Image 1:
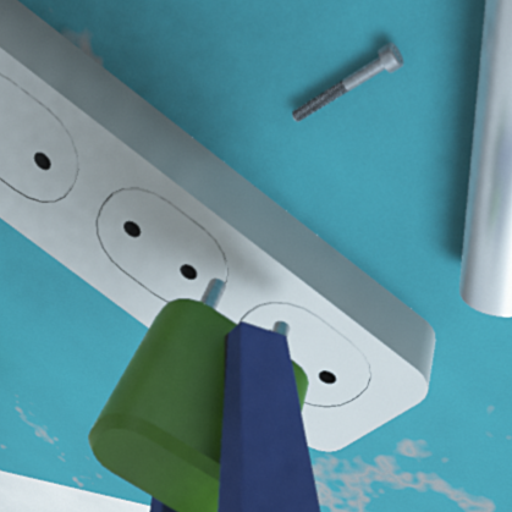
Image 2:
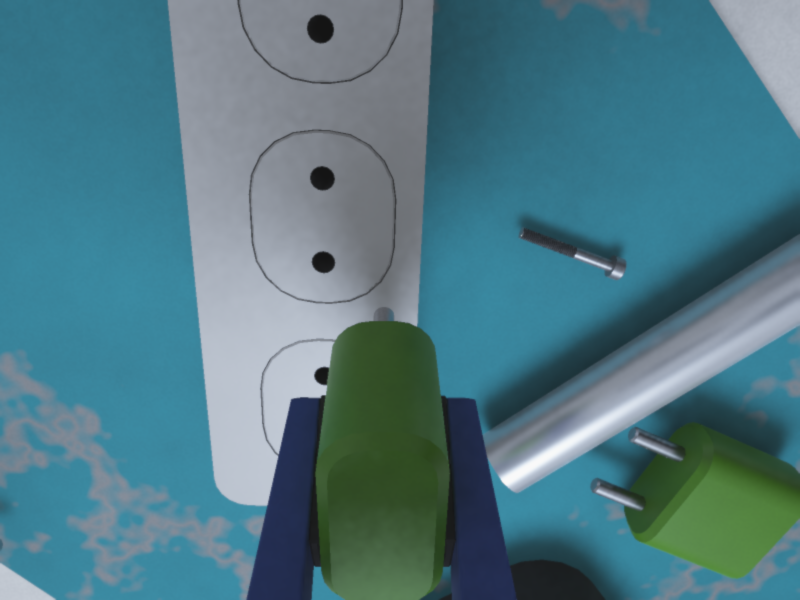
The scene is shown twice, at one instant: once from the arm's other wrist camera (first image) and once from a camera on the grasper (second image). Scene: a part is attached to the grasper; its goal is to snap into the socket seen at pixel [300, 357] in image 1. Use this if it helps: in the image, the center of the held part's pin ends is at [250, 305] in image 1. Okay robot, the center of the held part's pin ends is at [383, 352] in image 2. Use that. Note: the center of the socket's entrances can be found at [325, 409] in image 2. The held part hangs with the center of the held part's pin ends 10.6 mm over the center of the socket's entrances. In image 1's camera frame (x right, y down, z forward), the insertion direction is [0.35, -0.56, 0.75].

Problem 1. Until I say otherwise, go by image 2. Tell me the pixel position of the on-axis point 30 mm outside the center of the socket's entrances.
[310, 490]
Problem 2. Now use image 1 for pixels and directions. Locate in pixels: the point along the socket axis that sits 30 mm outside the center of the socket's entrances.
[266, 441]
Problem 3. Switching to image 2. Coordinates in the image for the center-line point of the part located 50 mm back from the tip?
[382, 530]
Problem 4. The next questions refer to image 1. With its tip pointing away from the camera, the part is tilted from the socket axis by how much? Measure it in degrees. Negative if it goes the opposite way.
0
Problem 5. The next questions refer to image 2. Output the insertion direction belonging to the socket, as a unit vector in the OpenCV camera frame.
[0.00, -0.41, 0.91]
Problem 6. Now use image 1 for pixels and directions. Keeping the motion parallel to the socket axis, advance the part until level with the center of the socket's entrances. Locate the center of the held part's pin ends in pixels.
[264, 280]
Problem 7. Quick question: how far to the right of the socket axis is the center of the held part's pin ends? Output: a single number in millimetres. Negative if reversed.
-17.4
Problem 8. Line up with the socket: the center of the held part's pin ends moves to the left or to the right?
Right
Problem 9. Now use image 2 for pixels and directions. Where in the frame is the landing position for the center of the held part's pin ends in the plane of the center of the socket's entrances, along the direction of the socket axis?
[384, 330]
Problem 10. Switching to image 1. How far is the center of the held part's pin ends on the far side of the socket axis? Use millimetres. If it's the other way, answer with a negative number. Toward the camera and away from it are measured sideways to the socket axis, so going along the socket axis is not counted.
-19.9
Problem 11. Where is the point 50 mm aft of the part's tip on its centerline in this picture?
[179, 482]
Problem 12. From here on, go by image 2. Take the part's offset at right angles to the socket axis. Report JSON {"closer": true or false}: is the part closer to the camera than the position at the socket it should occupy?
{"closer": true}
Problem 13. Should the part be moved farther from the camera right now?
Yes
